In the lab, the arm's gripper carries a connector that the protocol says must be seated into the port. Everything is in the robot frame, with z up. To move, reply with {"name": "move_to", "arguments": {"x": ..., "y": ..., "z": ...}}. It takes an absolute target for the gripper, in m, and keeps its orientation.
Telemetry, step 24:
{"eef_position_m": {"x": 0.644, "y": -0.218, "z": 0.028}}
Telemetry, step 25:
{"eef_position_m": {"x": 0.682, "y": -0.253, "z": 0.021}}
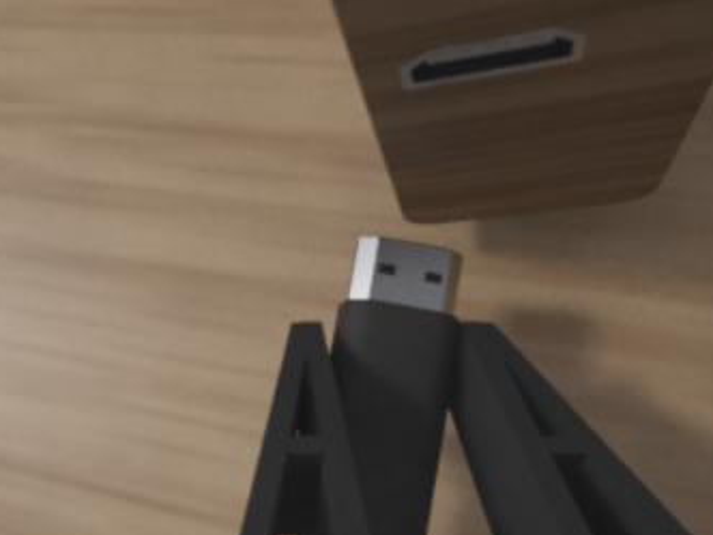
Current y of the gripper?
-0.253 m
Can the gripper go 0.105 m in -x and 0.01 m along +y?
{"name": "move_to", "arguments": {"x": 0.577, "y": -0.243, "z": 0.021}}
